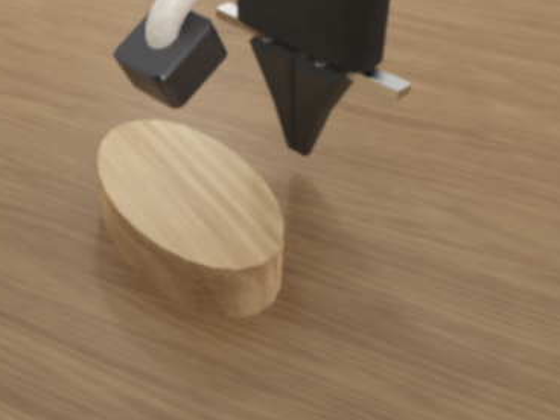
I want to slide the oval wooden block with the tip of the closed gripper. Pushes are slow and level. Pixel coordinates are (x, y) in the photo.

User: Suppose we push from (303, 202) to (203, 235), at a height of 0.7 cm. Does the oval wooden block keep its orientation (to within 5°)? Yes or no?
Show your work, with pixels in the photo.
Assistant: In the photo, it goes mostly left.
The center of mass is at (186, 209). Projected to the push's height, it's at (186, 221).
The push's line passes below the center of mass.
Pushing left, below the center of mass, turns it clockwise.
Answer: No
